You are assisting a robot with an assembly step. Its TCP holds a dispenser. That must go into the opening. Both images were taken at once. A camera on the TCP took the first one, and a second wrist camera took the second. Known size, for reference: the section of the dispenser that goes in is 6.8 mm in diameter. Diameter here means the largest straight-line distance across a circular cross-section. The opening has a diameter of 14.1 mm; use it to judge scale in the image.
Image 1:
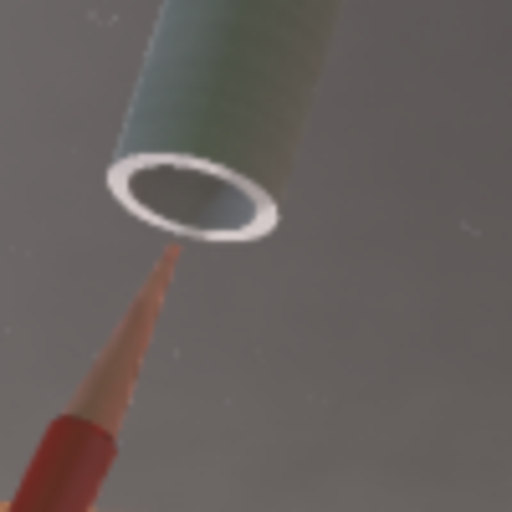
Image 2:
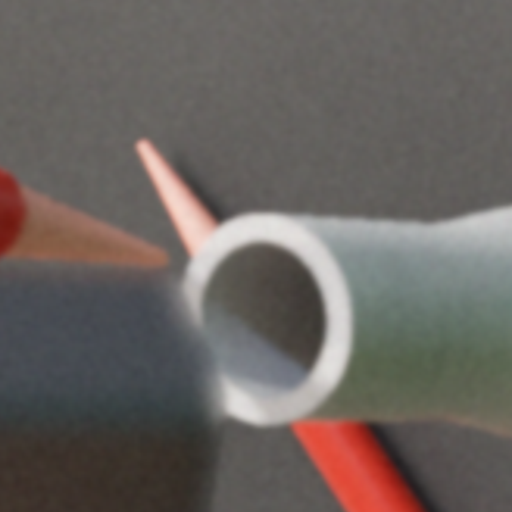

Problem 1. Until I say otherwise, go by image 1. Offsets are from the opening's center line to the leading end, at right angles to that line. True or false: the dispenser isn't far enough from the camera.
False

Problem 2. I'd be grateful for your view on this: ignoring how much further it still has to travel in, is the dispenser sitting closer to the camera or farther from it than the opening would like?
farther

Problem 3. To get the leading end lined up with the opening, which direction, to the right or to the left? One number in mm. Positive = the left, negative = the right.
0

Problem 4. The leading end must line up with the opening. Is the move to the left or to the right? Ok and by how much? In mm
0 mm

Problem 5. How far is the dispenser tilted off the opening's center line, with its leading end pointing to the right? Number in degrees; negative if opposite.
8

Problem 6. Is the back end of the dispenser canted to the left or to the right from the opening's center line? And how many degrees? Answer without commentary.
left, 8°

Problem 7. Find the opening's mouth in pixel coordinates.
(191, 199)

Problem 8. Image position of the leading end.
(175, 245)

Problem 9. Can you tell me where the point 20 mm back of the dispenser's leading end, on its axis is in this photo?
(100, 402)

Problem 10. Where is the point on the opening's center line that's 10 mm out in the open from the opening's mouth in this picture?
(164, 286)

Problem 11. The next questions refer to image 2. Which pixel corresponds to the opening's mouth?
(262, 318)

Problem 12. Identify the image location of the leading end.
(161, 258)

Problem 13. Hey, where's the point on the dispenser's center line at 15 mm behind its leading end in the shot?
(58, 232)

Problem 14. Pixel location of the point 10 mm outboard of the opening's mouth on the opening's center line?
(188, 317)

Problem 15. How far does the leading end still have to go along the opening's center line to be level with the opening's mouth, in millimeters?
0 mm

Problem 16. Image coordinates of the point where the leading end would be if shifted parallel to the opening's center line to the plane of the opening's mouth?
(163, 258)

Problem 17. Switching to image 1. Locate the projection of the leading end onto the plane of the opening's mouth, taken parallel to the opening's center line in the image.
(175, 243)
